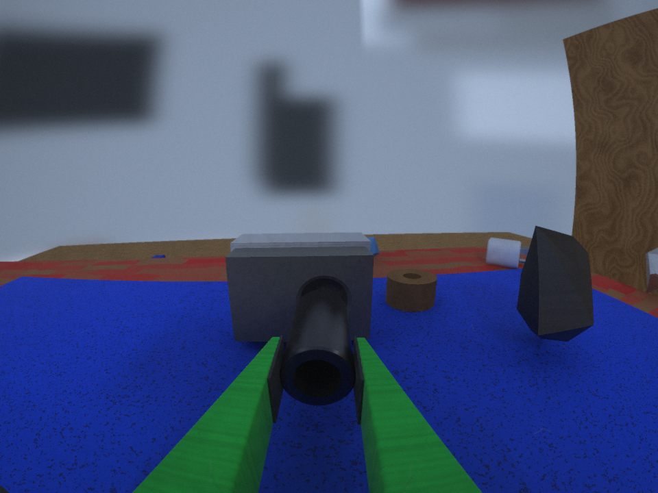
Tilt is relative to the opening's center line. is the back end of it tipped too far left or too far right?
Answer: left

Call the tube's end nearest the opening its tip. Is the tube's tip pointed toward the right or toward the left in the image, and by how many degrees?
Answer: Toward the right, 4°

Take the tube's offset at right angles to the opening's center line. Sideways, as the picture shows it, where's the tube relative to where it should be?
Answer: Too far left

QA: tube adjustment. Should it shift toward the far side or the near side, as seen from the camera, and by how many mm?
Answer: Near side, 1.0 mm

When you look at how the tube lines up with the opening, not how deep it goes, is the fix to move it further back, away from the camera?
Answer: No
